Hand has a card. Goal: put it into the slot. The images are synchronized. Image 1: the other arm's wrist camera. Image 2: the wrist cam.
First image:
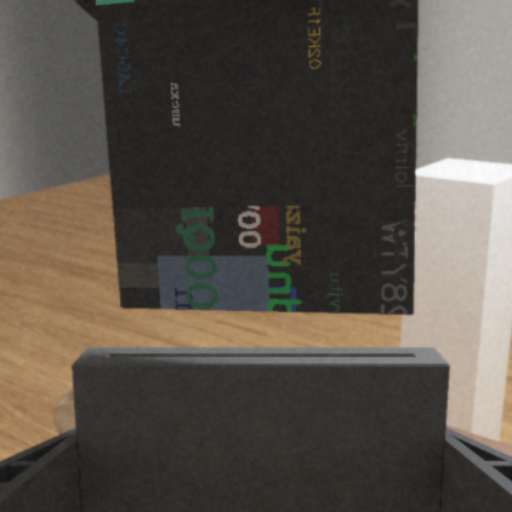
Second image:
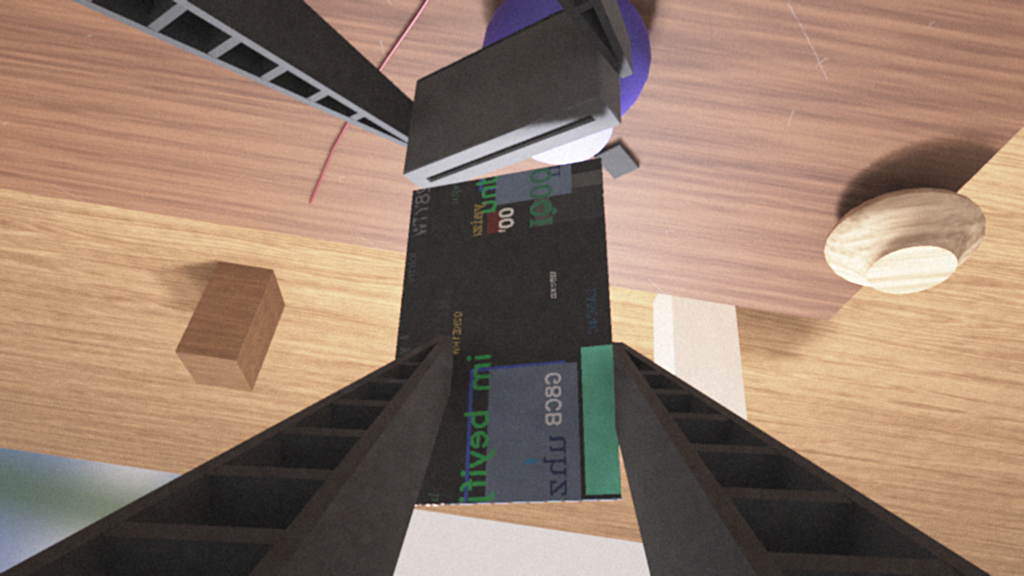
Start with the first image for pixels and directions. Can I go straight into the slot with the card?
No. Turn the card 16° counterclockwise, as seen from its back end. Then guide it straight in.
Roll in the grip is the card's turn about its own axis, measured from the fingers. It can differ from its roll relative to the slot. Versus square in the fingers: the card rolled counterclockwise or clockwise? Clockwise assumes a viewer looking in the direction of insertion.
Counterclockwise
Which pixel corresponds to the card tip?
(259, 311)
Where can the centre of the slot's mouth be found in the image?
(260, 355)
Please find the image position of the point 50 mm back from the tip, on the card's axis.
(249, 9)
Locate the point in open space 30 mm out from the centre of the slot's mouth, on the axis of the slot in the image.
(260, 185)
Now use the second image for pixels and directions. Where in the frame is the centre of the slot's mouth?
(504, 151)
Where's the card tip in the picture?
(503, 175)
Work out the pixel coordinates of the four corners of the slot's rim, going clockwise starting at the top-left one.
(430, 177), (587, 118), (589, 120), (433, 180)
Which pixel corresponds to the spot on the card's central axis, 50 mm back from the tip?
(498, 345)
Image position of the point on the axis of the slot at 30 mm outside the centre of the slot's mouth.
(498, 244)
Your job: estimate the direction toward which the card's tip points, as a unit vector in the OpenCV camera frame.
[0.02, -0.89, 0.45]
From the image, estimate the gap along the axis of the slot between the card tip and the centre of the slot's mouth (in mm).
8.1 mm
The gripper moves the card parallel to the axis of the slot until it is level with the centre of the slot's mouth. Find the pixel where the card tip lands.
(505, 151)
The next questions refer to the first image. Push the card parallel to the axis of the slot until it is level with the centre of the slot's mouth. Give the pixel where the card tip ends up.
(259, 355)
